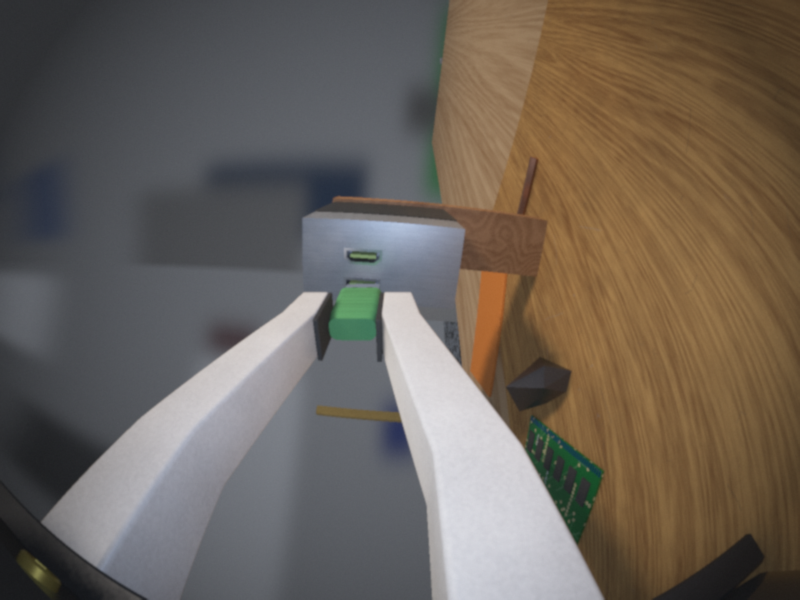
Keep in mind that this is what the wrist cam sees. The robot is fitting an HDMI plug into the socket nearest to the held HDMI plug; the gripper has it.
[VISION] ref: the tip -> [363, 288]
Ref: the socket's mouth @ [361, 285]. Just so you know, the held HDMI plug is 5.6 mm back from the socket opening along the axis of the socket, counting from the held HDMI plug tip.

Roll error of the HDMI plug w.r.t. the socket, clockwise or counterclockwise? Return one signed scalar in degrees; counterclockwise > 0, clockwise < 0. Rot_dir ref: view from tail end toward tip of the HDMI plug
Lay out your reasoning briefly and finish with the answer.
Across its tip, its midline runs from [347, 288] to [379, 288]
Matched to the socket, that would run from [347, 287] to [379, 290]
So it's rolled about 5° counterclockwise
Final answer: 5

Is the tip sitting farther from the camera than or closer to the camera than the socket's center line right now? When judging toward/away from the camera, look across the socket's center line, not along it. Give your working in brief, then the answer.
Tip at [363, 288], socket at [361, 285]
Gap along the axis ≈ 5.6 mm
Pushed straight in, it lands at [364, 284]
Its miss has a component of 2.2 px closer to the camera
Scale that way ≈ 2.09 px/mm
Offset = 2.2 / 2.09 = 1.1 mm
Final answer: Closer

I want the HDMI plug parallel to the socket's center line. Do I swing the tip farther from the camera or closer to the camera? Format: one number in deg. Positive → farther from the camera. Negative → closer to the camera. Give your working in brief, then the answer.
If it were straight, the HDMI plug would be seen about 22° from end-on
It's seen about 23° from end-on
Its tail end leans 23 - 22 = 1° farther from the camera, so its tip points closer to the camera
Final answer: 1

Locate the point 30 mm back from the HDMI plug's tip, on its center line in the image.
[354, 322]

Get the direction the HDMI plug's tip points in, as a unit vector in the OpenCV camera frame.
[0.00, -0.41, 0.91]

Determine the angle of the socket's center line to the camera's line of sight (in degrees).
21°

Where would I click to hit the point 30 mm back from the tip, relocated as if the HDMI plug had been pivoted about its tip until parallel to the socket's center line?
[354, 319]

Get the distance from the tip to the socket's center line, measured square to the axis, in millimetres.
1.6 mm
